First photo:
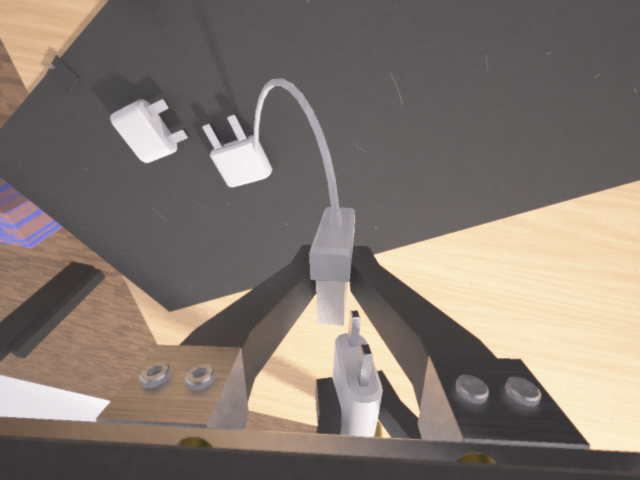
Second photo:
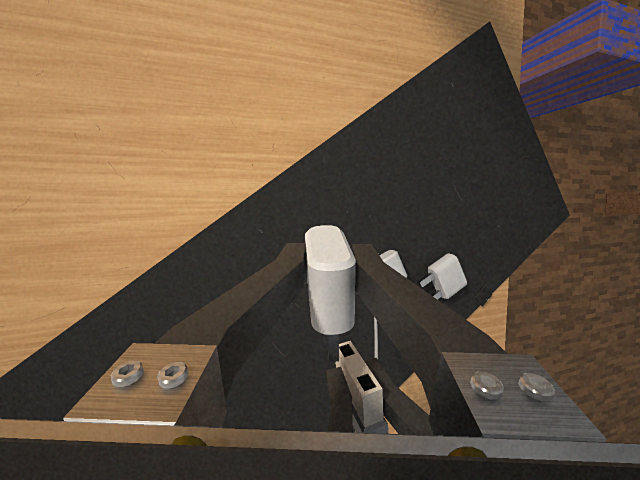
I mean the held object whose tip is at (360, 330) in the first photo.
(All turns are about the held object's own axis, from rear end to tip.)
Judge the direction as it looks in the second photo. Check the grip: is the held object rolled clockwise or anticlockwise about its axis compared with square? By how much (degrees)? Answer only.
Anticlockwise, 7.2 degrees

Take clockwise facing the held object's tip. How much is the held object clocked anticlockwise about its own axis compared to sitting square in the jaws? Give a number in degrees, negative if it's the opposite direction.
-7.2

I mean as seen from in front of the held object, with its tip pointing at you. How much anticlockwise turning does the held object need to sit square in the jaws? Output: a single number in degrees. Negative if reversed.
+7.2

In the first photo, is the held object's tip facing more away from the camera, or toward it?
Toward
